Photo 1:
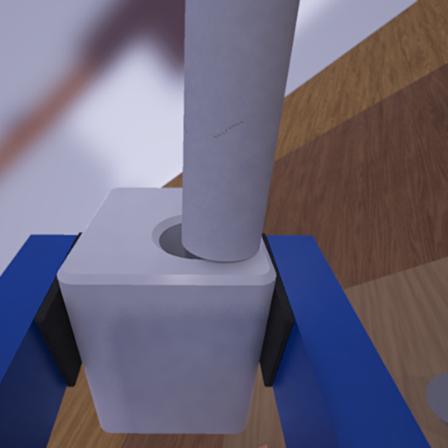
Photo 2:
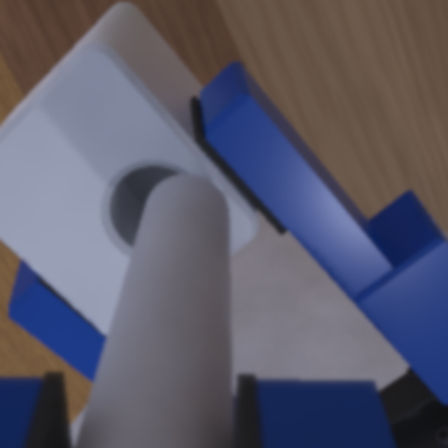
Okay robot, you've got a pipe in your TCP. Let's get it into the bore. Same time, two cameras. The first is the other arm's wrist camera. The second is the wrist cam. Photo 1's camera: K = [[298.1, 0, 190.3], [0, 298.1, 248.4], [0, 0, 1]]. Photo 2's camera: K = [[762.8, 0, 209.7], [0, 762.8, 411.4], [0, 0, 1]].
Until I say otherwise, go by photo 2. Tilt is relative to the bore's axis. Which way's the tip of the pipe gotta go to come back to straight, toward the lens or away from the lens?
Toward
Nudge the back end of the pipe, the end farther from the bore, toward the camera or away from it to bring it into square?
Away from it
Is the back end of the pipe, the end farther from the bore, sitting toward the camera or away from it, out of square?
Toward the camera
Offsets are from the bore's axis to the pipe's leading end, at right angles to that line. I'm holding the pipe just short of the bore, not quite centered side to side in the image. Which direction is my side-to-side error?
Rightward.
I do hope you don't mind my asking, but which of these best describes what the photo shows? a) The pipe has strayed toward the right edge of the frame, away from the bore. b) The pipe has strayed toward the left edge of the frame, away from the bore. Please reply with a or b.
a
